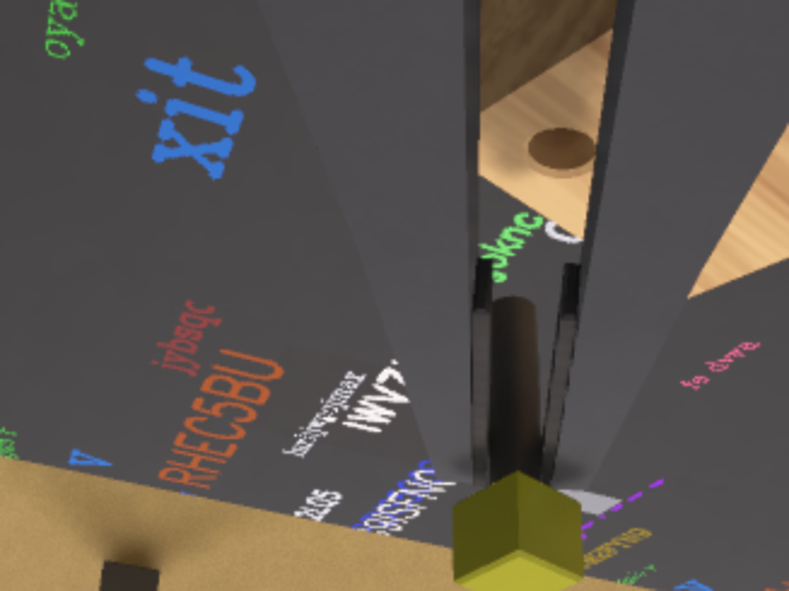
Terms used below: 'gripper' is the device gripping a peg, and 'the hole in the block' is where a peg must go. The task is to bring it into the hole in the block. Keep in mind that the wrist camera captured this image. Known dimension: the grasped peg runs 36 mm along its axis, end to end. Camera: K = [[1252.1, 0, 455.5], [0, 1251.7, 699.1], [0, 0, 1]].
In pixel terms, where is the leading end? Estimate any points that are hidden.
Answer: (511, 312)

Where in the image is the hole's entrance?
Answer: (561, 154)

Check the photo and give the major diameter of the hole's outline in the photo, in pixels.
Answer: 68 px

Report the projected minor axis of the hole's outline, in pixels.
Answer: 43 px

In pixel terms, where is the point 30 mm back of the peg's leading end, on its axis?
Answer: (517, 536)

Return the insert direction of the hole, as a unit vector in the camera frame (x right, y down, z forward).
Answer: [0.08, -0.98, 0.20]

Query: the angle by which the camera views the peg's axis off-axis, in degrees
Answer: 52°

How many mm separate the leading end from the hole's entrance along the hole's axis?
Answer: 17.6 mm

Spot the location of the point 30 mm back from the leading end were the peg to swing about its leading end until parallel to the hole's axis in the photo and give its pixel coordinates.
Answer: (492, 552)

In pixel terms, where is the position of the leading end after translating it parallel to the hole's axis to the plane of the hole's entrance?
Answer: (521, 181)

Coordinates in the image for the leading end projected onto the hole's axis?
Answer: (551, 290)

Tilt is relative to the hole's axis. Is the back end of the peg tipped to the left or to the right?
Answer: right

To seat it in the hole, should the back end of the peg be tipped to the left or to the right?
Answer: left

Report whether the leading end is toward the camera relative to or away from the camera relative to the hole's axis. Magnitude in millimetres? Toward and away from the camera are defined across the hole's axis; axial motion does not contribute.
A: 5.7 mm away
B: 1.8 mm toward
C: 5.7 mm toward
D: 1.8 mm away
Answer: A

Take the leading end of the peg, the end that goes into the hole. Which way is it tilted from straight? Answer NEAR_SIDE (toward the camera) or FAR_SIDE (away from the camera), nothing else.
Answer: FAR_SIDE

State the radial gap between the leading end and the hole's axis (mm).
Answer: 7.3 mm
